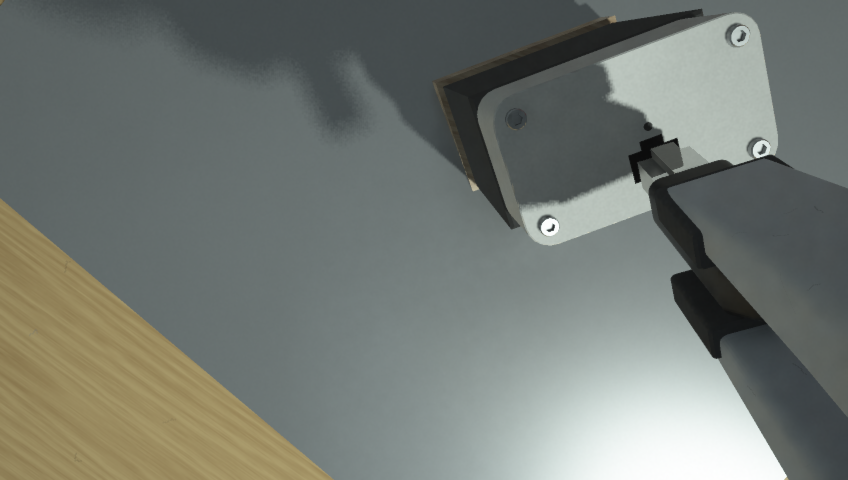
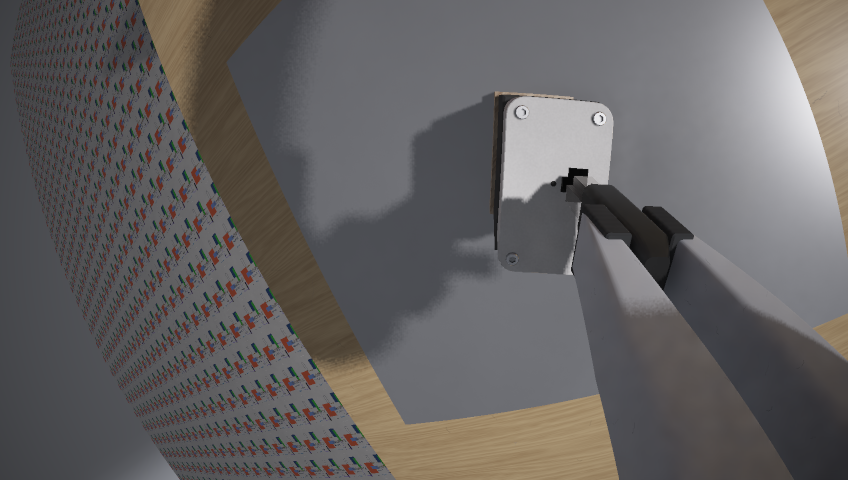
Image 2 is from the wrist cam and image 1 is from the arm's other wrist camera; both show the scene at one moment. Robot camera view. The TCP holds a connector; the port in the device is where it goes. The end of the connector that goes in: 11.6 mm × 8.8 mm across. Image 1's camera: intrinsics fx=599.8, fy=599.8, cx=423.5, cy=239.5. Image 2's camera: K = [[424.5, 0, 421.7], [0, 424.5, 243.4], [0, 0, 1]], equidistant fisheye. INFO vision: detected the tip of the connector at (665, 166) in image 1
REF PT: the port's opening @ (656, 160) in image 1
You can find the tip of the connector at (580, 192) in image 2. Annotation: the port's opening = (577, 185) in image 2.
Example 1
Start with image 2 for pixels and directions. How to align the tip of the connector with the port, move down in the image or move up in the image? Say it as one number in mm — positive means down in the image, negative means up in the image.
-0.9

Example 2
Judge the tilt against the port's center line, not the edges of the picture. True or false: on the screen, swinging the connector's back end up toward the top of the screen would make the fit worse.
False

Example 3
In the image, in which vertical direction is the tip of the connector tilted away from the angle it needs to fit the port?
Up

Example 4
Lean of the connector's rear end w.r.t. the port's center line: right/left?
right

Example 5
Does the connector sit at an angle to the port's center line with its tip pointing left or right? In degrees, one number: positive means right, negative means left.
-9
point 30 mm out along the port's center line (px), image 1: (726, 186)
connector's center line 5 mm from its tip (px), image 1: (673, 175)
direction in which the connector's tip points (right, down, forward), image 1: [0.00, -0.46, 0.89]
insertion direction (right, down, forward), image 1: [-0.07, -0.29, 0.96]
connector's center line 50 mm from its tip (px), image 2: (646, 267)
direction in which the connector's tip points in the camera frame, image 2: [0.00, -0.46, 0.89]
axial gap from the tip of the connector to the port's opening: 6.6 mm
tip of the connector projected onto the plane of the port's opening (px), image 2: (576, 188)
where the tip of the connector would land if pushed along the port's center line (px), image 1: (652, 162)
